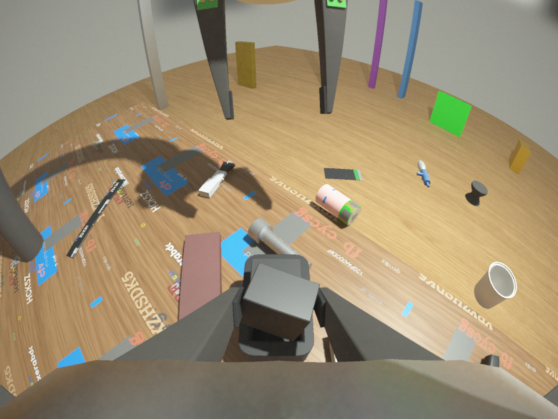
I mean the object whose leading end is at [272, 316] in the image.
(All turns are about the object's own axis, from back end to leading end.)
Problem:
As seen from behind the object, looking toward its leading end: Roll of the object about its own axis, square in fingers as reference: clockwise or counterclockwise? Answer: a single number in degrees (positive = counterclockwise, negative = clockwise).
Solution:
-18
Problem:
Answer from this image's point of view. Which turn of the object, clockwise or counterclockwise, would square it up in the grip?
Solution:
Counterclockwise
